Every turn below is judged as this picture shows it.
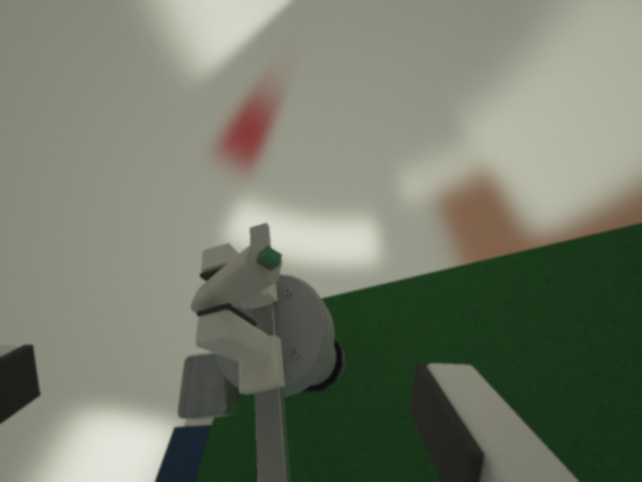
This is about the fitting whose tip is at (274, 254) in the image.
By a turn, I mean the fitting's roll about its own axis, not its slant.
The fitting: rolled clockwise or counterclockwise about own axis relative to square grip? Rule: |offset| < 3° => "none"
Clockwise

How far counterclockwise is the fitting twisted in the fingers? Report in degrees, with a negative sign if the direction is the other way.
-17
